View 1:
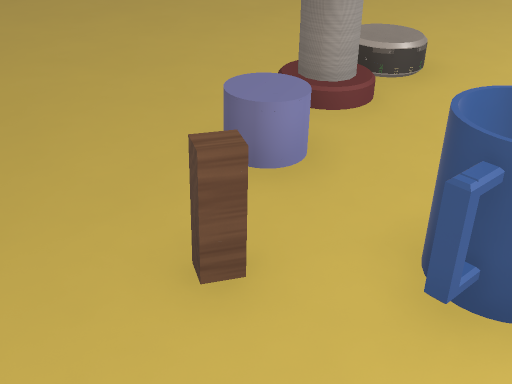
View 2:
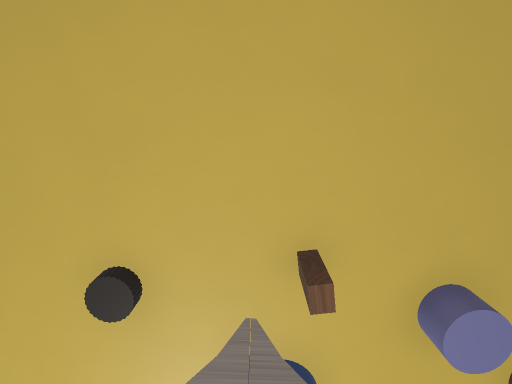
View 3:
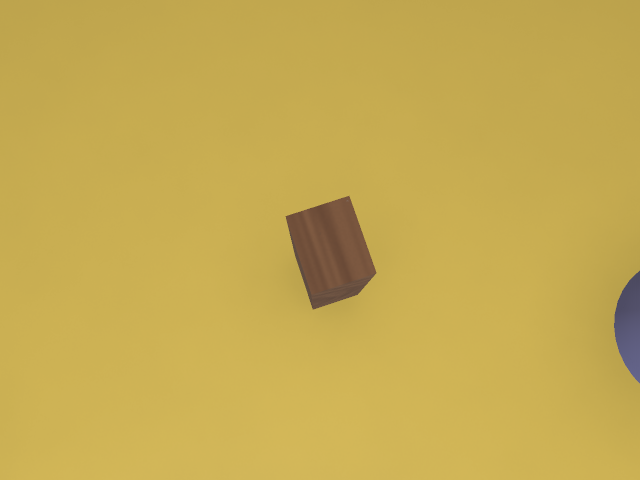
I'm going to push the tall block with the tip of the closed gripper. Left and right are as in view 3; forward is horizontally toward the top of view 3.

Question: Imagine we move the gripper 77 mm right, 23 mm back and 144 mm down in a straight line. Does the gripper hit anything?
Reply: Yes.
